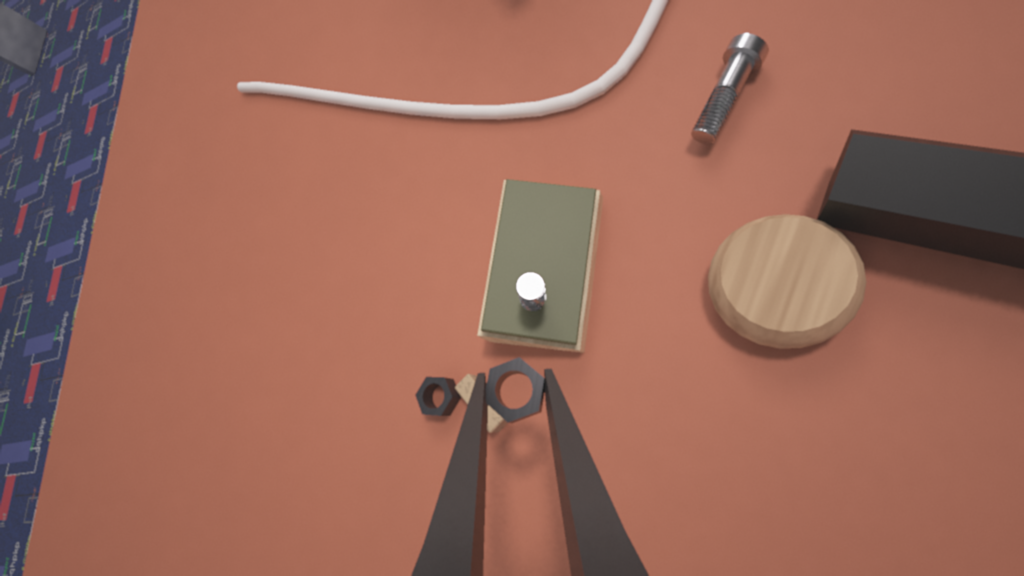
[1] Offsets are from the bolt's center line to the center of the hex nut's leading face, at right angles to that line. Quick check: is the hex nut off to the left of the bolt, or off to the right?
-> It's off to the left.

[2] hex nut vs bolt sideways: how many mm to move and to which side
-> 3 mm, right

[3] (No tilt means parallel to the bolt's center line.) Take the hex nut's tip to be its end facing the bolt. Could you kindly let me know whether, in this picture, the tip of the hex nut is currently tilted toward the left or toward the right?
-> The tip is tilted toward the right.

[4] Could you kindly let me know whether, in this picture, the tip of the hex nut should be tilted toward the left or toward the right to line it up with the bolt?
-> The tip should be tilted toward the left.

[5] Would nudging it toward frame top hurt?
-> No

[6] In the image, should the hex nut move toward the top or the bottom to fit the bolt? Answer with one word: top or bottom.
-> top

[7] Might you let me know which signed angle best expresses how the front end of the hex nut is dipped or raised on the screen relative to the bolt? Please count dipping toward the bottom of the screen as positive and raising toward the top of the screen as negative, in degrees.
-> +5°
